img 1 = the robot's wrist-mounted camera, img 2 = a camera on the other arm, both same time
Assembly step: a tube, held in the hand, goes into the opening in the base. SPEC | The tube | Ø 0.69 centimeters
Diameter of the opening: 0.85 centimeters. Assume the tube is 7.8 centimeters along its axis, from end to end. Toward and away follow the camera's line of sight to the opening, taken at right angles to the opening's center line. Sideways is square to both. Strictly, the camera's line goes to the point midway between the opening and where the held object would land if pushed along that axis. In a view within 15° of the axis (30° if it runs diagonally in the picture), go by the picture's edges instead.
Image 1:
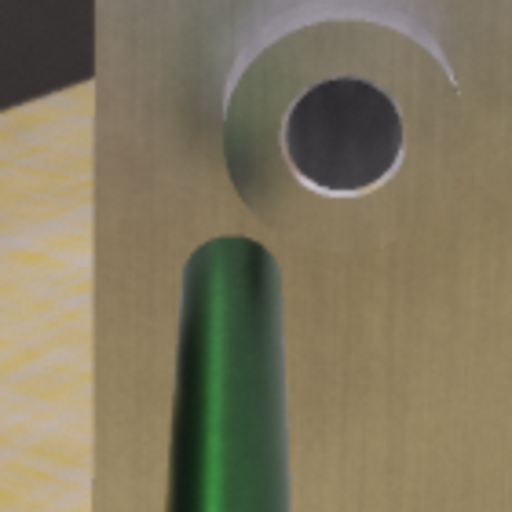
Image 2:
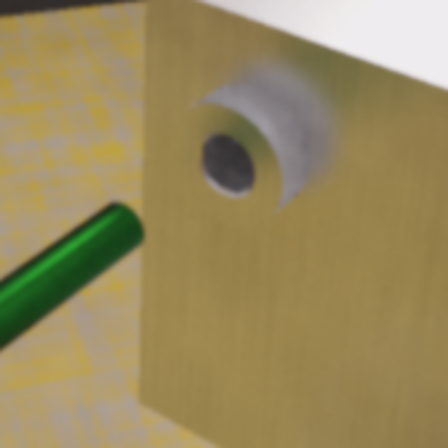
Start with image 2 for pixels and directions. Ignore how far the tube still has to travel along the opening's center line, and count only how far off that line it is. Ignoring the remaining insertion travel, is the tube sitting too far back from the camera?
Yes.
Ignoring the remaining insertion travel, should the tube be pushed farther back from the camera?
No.
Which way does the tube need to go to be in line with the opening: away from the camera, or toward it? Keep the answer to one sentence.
It needs to go toward the camera.
